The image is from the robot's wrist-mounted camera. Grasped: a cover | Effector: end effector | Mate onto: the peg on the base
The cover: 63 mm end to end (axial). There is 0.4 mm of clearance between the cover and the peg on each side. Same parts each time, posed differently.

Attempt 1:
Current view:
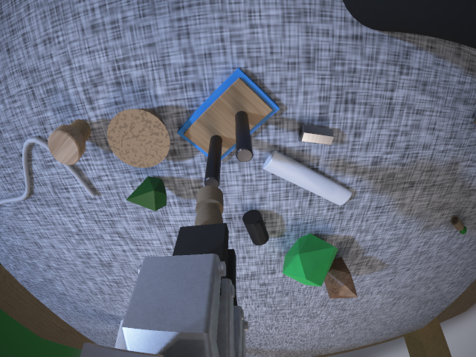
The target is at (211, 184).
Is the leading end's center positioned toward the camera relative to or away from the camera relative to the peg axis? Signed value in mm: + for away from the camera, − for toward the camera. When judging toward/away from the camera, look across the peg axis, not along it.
-2
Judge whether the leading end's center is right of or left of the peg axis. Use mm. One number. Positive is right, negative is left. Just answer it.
0

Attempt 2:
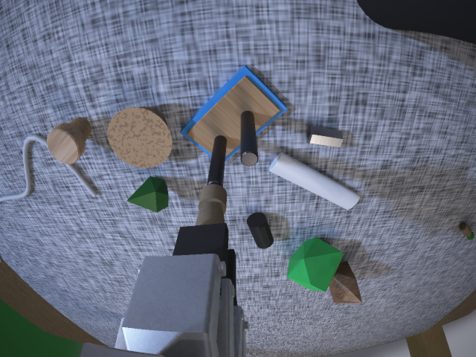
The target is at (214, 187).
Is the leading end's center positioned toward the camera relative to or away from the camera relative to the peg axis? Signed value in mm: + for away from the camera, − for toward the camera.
0
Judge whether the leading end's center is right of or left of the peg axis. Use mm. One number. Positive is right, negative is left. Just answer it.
0

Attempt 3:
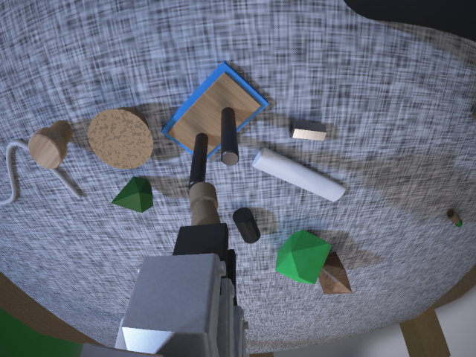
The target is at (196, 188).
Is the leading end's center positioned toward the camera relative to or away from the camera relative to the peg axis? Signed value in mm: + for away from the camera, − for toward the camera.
-1
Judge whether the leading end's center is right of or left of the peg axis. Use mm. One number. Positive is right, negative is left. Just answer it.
4

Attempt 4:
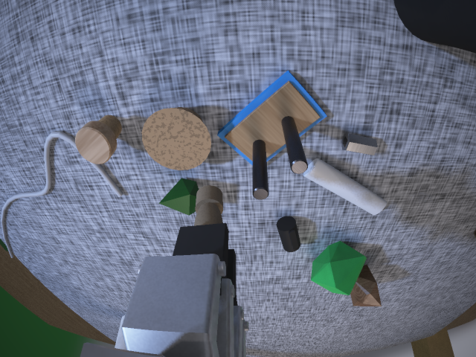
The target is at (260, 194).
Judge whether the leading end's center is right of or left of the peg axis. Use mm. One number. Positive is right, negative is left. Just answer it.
-28

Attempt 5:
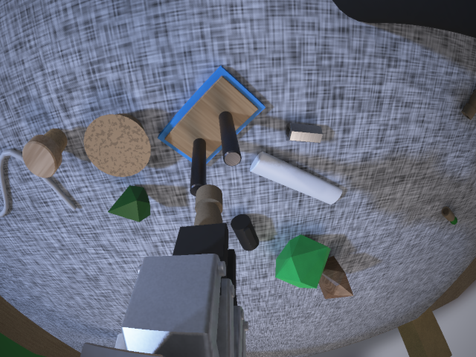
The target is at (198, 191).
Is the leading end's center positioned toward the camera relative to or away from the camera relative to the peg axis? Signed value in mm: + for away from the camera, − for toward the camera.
2
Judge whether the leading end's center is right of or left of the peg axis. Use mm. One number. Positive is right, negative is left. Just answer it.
6
